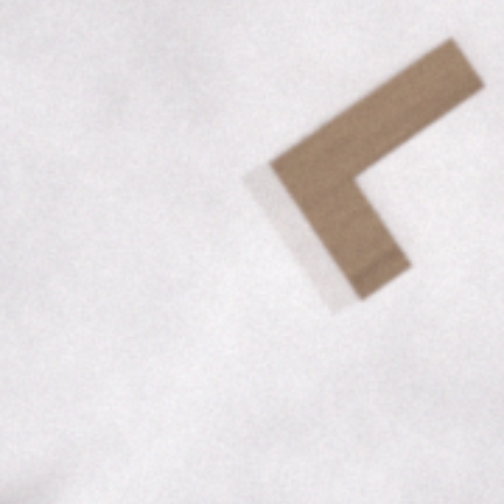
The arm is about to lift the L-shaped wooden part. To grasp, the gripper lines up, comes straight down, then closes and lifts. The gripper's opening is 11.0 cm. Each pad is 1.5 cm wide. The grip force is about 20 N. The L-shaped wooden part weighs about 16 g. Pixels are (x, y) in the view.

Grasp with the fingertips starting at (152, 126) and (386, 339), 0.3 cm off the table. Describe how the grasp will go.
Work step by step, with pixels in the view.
Way in: clear.
The fingers overlap it by 0.8 cm from their tips.
They meet a corner or a slope.
That's too steep for friction to hold.
Answer: It slips out as the fingers close.
